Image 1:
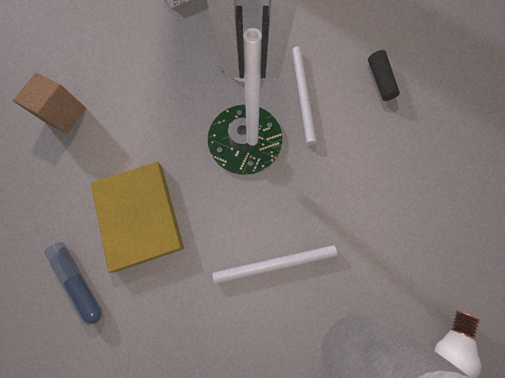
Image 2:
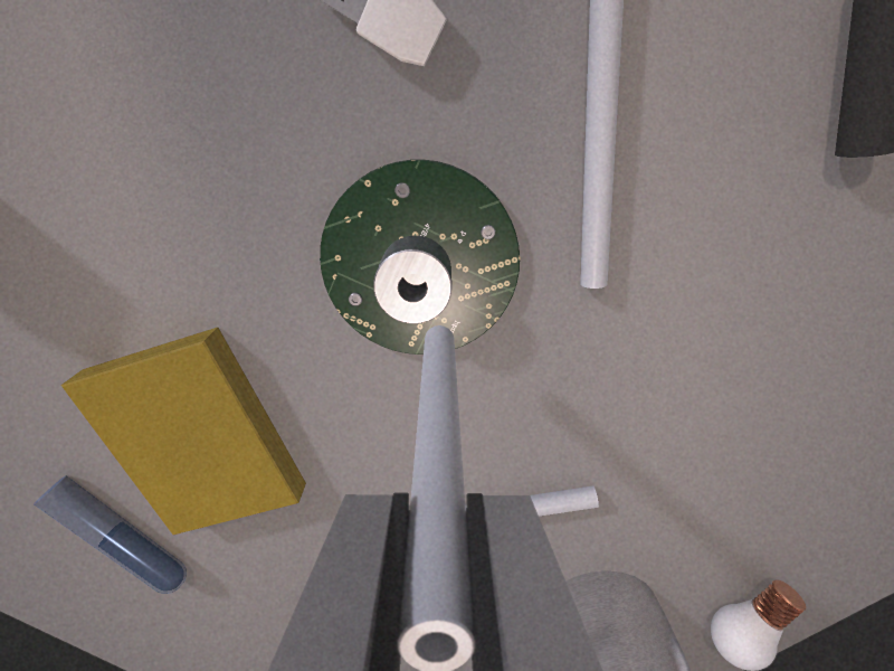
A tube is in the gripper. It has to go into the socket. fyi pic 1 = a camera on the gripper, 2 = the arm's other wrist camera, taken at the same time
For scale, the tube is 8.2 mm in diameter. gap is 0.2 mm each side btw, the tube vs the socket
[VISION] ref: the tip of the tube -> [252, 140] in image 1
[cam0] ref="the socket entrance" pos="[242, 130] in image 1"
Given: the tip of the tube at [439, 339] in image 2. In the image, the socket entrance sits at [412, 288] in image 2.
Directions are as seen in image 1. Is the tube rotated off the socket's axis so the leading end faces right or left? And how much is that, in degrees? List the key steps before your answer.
Leading end at [252, 140]
50 mm back along its center line: [252, 97]
If it were straight, that would be at [251, 103]
The difference has a component of 1.5 px right
At about 1.77 px/mm, that's 1.5 / 1.77 = 0.8 mm
Its back end leans asin(0.8 / 50) = 1° that way, so its leading end points left
=> 1 degree left

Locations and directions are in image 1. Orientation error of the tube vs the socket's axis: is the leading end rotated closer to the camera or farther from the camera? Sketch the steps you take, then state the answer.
Leading end at [252, 140]
50 mm back along its center line: [252, 97]
If it were straight, that would be at [251, 103]
The difference has a component of 6.2 px farther from the camera
At about 1.57 px/mm, that's 6.2 / 1.57 = 3.9 mm
Its back end leans asin(3.9 / 50) = 4° that way, so its leading end points closer to the camera
=> Closer

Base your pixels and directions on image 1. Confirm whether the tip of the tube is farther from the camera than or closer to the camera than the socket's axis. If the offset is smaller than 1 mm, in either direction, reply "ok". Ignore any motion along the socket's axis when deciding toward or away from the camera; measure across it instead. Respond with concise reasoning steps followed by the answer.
Image 1: leading end at [252, 140], socket at [242, 130]
Image 2: leading end at [439, 339], socket at [412, 288]
Let g be the gap along the axis, d the offset away from image 1's camera, and s the offset to the right in image 1
s ≈ 7.0 mm
In image 1 it looks -8.0 mm out along the axis: 0.45 g + 0.89 d - 0.03 s = -8.0
In image 2 it looks 12.4 mm out along the axis: 0.34 g - 0.91 d - 0.24 s = 12.4
Solving: g = 7.6 mm, d = -12.6 mm
=> Closer

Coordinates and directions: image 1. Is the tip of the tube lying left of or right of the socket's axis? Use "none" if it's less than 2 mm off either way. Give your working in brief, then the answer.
Leading end at [252, 140], socket at [242, 130]
Gap along the axis ≈ 7.8 mm
Pushed straight in, it lands at [252, 144]
Its miss has a component of 9.1 px right
Scale that way ≈ 1.3 px/mm
Offset = 9.1 / 1.3 = 7.0 mm
=> Right

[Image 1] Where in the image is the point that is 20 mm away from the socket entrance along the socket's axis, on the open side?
[241, 117]

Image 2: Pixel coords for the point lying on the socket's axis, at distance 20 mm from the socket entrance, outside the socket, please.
[407, 315]

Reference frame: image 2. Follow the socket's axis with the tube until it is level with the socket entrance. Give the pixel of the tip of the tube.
[439, 327]

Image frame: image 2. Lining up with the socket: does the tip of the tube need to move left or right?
Left

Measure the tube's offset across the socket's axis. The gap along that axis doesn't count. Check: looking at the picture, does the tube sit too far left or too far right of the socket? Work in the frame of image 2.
Too far right
